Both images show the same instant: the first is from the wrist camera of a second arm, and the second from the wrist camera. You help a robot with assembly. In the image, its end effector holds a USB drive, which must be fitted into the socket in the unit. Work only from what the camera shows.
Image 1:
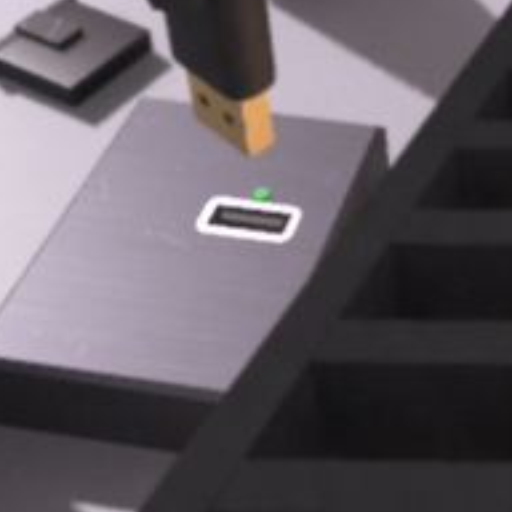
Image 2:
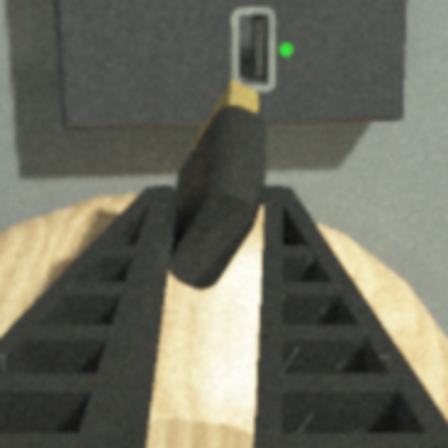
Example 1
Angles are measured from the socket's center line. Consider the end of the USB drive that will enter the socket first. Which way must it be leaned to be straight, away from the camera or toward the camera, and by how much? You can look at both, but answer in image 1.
Toward the camera, 5°
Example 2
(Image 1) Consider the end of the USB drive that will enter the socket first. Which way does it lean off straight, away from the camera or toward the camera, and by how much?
Away from the camera, 5°
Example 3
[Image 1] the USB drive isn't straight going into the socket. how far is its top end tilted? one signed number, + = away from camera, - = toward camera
-5°
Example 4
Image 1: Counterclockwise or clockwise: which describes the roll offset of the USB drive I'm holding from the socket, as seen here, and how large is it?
Clockwise, 30°.
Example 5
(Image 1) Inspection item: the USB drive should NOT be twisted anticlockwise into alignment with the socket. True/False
False
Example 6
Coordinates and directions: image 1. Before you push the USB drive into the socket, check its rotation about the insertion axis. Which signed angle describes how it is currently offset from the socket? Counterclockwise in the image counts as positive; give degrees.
-30°
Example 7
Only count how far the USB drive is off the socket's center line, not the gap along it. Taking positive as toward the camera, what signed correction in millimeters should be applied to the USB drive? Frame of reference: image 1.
-6.0 mm
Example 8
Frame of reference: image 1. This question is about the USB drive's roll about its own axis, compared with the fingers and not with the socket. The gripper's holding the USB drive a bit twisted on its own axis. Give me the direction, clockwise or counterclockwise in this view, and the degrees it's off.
Clockwise, 30°
